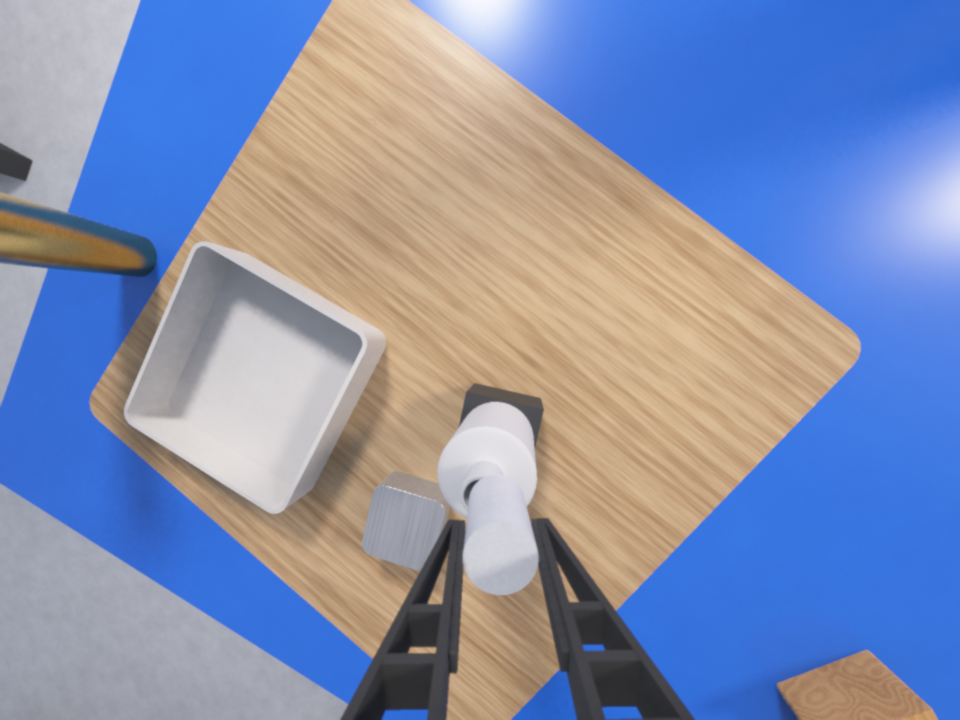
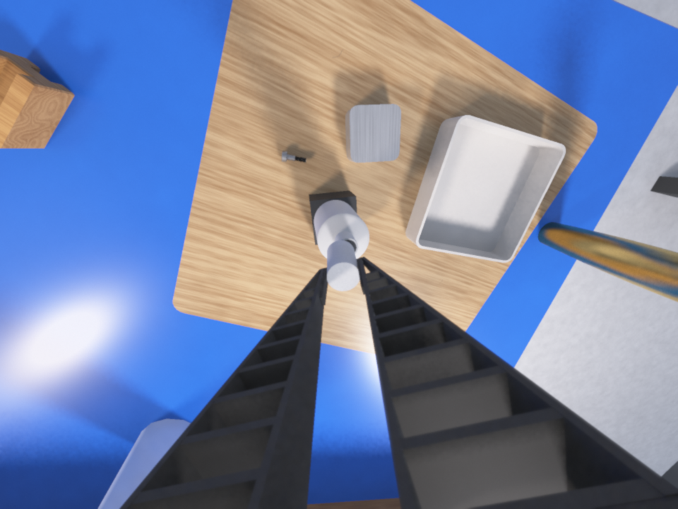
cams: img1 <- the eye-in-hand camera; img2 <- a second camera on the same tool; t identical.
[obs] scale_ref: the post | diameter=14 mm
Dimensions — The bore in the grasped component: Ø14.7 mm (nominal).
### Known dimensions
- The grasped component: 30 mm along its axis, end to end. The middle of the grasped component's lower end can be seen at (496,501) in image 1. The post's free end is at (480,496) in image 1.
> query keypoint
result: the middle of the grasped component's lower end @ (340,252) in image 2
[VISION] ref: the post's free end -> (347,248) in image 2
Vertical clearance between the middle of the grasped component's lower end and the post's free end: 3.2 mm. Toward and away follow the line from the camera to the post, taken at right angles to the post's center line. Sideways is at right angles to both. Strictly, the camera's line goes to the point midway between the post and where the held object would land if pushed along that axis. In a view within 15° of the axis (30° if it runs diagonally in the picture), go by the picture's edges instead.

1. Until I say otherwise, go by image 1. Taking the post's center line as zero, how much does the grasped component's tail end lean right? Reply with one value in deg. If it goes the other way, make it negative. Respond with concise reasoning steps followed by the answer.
Leading end at (496,501)
30 mm back along its center line: (500,558)
If it were straight, that would be at (486,561)
The difference has a component of 12.8 px right
At about 4.35 px/mm, that's 12.8 / 4.35 = 2.9 mm
Its tail end leans asin(2.9 / 30) = 6° that way, so its leading end points left
So: 6
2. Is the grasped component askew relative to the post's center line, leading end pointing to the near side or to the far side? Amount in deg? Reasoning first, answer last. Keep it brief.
If it were straight, the grasped component would be seen about 26° from end-on
It's seen about 24° from end-on
Its tail end leans 26 - 24 = 2° to the near side, so its leading end points to the far side
So: far side, 2°
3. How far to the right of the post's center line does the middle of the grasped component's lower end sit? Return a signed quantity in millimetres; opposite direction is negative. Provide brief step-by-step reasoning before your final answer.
Leading end at (496,501), post at (480,496)
Gap along the axis ≈ 3.2 mm
Pushed straight on, it lands at (497,497)
Its miss has a component of 16.4 px right
Scale that way ≈ 3.09 px/mm
Offset = 16.4 / 3.09 = 5.3 mm
So: 5.3
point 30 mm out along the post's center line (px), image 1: (466,551)
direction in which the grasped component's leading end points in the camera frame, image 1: [0.02, -0.05, 1.00]
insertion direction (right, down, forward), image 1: [0.12, -0.07, 0.99]
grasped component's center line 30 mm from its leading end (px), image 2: (343,277)
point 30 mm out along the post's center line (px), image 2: (357,268)
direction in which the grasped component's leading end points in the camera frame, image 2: [-0.04, -0.44, 0.90]
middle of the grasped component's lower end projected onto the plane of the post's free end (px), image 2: (339,250)
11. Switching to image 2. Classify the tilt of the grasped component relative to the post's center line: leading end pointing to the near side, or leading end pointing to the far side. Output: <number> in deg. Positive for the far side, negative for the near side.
-1
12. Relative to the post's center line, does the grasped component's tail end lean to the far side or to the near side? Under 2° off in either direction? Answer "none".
none
